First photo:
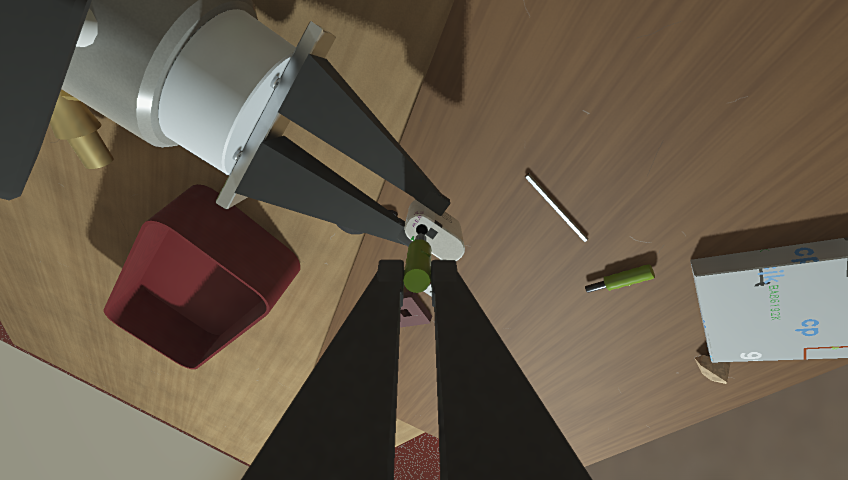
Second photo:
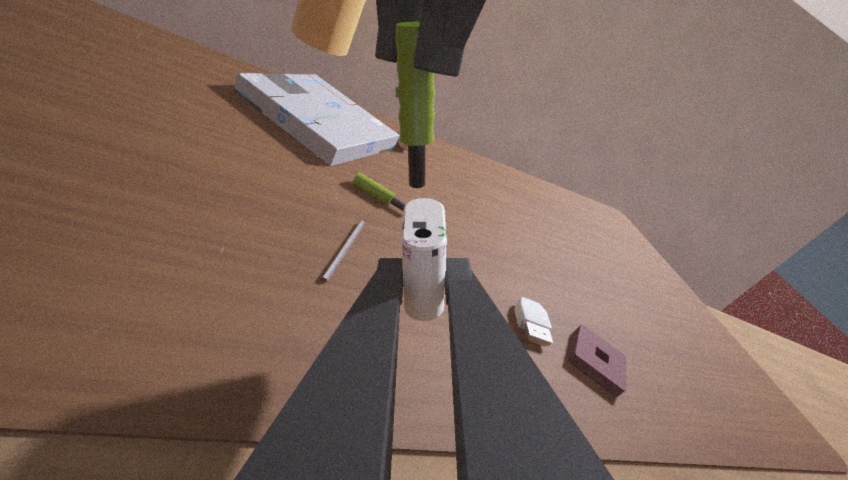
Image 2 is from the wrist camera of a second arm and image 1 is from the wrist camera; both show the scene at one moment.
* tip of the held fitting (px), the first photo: [420, 238]
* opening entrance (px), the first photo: [421, 229]
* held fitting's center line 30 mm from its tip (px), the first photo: [417, 270]
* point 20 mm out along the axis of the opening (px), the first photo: [420, 246]
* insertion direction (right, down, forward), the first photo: [0.03, -0.34, 0.94]
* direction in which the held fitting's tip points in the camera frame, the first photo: [0.03, -0.34, 0.94]
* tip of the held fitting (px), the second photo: [417, 184]
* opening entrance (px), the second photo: [422, 233]
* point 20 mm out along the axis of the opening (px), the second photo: [422, 170]
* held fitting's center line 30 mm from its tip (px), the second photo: [415, 63]
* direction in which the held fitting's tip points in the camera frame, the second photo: [0.00, 0.82, 0.57]
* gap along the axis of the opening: 16 mm
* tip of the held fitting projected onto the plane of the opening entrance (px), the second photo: [417, 235]
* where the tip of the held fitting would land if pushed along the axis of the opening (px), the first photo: [422, 225]
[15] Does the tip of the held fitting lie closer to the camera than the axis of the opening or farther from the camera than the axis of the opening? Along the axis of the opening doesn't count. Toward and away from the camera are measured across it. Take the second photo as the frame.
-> closer
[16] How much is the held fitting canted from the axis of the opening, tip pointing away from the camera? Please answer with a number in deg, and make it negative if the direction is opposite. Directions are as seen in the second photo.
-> 0
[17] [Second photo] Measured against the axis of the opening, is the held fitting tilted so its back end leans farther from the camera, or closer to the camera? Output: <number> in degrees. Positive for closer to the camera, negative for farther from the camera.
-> 0
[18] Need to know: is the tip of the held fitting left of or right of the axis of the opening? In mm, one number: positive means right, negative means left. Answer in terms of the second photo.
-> -2
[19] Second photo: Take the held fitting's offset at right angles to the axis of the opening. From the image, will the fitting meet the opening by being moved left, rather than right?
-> No
